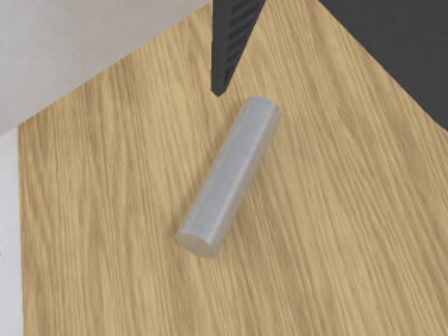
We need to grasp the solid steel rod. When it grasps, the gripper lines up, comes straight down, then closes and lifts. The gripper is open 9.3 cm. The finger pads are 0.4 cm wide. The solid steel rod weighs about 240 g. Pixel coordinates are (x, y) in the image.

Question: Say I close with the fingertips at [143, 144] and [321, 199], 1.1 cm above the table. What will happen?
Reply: It's held firmly, and lifts cleanly.
